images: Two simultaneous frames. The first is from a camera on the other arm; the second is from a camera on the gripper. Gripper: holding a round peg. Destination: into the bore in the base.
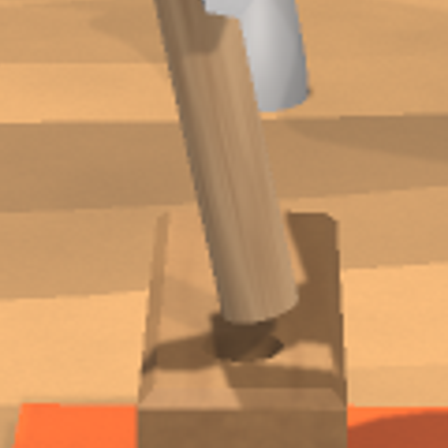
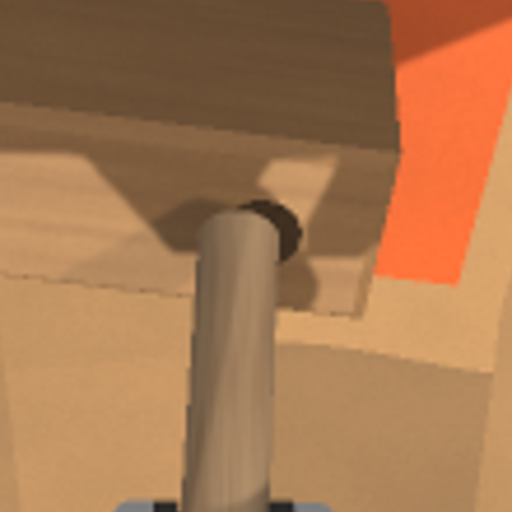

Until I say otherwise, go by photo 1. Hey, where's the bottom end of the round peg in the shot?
(260, 306)
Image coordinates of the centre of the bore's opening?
(243, 346)
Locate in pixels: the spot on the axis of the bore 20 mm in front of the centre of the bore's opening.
(250, 154)
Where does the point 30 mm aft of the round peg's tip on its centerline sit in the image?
(199, 24)
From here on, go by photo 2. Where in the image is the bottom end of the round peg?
(238, 238)
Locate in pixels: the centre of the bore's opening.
(261, 234)
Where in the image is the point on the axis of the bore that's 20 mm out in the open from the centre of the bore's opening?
(260, 364)
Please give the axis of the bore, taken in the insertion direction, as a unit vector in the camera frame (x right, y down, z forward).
[0.01, -0.69, 0.73]
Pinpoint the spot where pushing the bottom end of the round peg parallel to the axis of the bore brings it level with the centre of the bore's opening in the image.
(238, 218)
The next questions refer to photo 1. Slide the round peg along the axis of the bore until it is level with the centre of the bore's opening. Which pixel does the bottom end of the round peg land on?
(259, 337)
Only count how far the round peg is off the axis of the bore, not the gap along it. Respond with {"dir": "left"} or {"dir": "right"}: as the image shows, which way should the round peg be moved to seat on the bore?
{"dir": "left"}
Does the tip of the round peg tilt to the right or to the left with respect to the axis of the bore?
Right
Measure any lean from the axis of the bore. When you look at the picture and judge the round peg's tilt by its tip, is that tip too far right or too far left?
The tip is too far right.
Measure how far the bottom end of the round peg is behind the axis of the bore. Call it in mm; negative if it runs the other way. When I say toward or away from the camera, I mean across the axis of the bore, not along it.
2.4
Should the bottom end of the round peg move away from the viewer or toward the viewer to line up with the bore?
Toward
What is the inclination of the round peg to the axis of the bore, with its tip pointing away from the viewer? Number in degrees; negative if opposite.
1
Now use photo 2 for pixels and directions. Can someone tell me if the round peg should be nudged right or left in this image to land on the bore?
It should be nudged right.
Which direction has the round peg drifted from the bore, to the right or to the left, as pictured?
It has drifted to the left.
